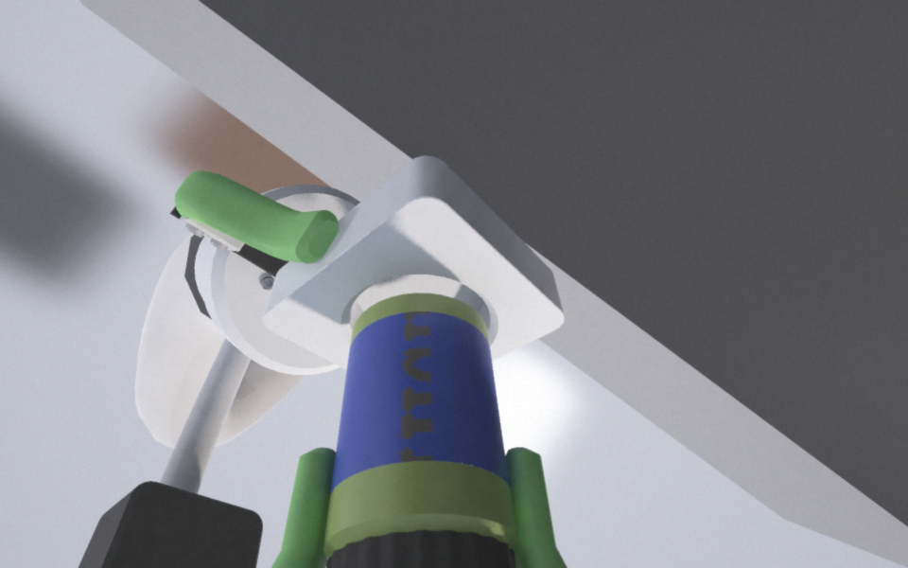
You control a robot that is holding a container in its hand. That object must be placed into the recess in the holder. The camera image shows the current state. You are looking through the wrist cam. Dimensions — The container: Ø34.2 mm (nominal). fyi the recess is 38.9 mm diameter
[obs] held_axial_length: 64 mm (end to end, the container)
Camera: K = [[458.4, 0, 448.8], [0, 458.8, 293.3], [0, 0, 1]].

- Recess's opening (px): (420, 329)
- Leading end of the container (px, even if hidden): (420, 334)
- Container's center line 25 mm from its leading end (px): (420, 423)
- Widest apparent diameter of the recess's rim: 143 px
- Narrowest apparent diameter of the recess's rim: 89 px
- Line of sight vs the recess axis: 51.6 degrees
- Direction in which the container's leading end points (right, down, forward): [-0.05, -0.71, 0.71]
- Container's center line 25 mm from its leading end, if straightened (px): (418, 426)
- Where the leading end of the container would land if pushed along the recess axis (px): (420, 315)
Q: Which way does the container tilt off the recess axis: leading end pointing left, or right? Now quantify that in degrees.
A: 1.2 degrees left
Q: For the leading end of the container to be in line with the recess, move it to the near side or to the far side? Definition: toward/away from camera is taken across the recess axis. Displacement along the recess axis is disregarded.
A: Far side
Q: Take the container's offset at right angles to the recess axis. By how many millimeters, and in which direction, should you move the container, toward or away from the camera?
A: 6 mm away from the camera
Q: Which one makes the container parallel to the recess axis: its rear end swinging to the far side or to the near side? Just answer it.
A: Far side
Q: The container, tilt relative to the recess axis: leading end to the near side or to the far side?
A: Far side
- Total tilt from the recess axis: 2.6 degrees
